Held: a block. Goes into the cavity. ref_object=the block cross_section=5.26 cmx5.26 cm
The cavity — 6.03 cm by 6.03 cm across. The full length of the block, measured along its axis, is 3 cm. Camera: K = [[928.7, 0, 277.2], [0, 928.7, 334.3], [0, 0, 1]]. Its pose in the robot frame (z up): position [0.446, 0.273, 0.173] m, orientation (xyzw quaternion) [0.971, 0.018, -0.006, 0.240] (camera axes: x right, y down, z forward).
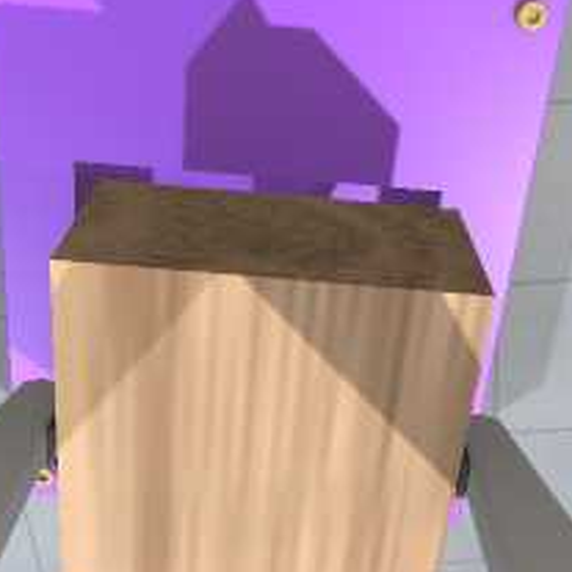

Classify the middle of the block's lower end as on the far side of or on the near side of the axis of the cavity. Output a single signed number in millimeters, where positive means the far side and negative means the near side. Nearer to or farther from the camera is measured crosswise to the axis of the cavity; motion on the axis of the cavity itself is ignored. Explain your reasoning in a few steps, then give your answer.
Leading end at (266, 351), cavity at (247, 339)
Gap along the axis ≈ 16.4 mm
Pushed straight in, it lands at (269, 306)
Its miss has a component of 34.4 px to the near side
Scale that way ≈ 5.05 px/mm
Offset = 34.4 / 5.05 = 6.8 mm
=> -6.8
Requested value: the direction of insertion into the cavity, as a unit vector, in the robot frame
[0.00, 0.00, -1.00]
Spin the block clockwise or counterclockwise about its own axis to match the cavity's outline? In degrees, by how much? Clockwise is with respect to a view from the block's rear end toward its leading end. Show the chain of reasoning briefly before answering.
Across its leading end, its midline runs from (101, 338) to (430, 365)
Matched to the cavity, that would run from (101, 338) to (430, 365)
So it's rolled about 0°
=> 0°
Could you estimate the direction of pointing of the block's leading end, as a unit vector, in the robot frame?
[0.01, 0.00, -1.00]
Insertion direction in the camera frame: [0.02, -0.46, 0.89]
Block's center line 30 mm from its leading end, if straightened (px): (259, 462)
